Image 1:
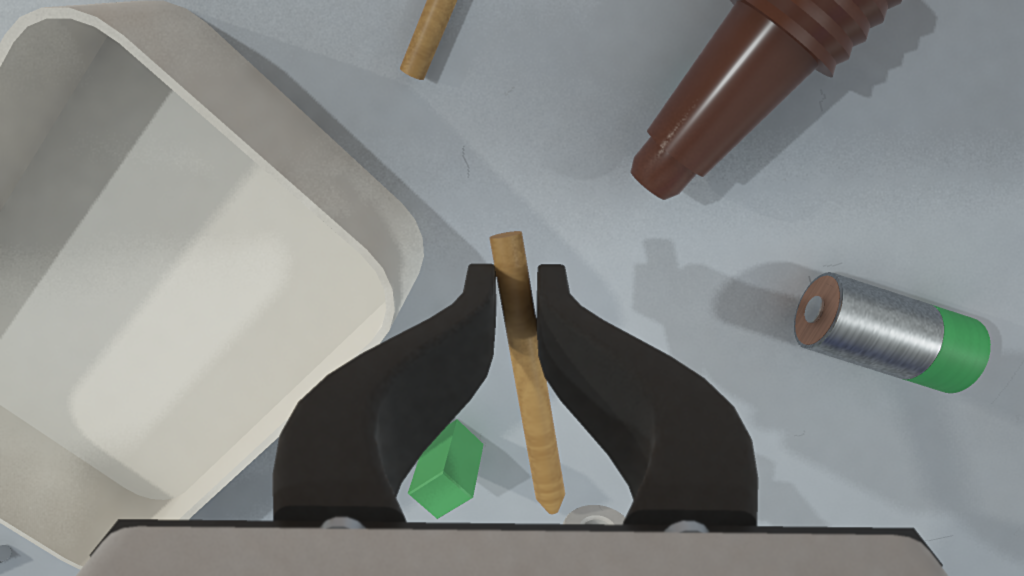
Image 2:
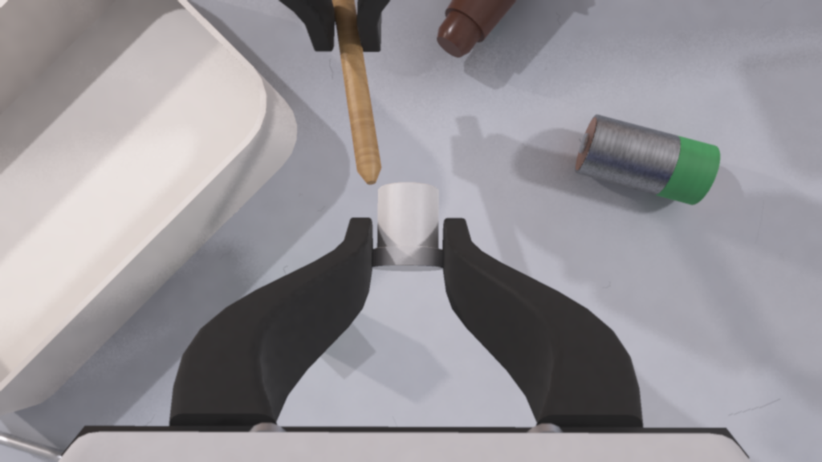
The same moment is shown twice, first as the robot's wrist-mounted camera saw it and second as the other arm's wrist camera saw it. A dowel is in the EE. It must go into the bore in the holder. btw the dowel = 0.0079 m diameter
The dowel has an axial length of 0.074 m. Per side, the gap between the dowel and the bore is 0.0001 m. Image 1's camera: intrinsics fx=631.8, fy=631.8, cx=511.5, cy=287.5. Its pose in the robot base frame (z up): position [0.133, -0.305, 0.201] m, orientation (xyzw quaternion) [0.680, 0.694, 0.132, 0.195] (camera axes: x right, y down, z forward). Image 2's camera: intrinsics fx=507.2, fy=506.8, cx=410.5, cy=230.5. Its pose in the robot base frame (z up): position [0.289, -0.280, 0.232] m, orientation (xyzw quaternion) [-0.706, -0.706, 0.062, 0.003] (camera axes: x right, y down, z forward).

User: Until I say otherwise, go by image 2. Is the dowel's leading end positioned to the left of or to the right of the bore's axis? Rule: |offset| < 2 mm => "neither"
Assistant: Left
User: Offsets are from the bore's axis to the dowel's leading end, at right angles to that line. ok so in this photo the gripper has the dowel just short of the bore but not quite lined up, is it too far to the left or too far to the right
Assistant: too far to the left
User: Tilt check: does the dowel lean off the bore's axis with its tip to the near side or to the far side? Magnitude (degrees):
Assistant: 9.7° to the near side
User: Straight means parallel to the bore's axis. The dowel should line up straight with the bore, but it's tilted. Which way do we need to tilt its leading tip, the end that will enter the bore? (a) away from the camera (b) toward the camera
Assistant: a
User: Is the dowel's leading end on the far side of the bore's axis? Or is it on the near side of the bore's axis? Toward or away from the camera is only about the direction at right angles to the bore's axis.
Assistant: Far side
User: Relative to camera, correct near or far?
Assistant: Near
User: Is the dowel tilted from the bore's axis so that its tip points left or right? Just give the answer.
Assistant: Right
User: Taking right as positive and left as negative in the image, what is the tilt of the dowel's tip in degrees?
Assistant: 9.5°
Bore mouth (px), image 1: [597, 528]
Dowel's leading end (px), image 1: [553, 510]
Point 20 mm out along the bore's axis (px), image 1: [602, 466]
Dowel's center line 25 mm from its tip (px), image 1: [538, 424]
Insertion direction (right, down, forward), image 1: [-0.01, 0.92, 0.39]
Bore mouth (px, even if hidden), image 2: [408, 189]
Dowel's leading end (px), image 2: [371, 182]
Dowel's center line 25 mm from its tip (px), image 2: [360, 113]
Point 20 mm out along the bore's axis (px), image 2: [409, 126]
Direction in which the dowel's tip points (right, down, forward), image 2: [0.16, 0.94, -0.31]
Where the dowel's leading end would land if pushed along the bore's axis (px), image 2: [371, 191]
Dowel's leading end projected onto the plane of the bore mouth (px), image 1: [552, 519]
